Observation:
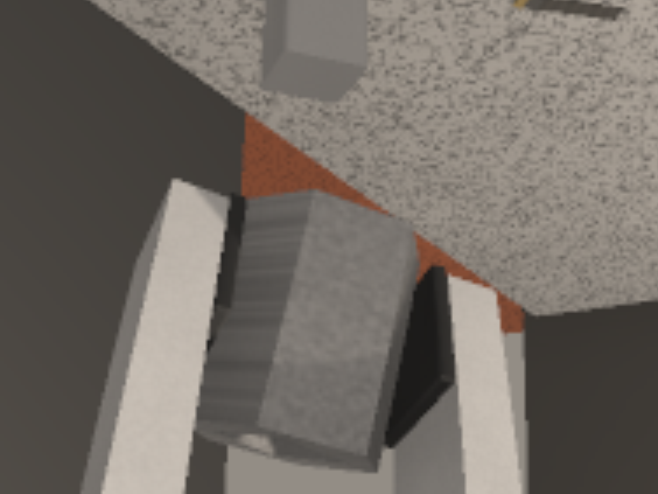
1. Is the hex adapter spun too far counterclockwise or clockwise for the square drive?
Clockwise

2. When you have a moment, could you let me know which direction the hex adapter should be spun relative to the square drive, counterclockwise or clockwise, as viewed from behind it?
Counterclockwise

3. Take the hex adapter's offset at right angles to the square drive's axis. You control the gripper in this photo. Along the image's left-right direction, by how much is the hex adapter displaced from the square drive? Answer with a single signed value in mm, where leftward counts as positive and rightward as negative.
-3 mm

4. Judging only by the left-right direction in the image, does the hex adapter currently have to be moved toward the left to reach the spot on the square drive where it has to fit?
Yes

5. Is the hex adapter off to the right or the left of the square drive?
It's off to the right.

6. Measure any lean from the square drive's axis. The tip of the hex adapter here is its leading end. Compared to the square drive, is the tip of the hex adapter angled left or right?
Right.

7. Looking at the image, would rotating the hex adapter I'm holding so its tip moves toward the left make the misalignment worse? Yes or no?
No

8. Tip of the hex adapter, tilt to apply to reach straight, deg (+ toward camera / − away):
3°

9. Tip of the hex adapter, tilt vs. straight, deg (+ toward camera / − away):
-3°

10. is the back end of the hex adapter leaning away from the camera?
no
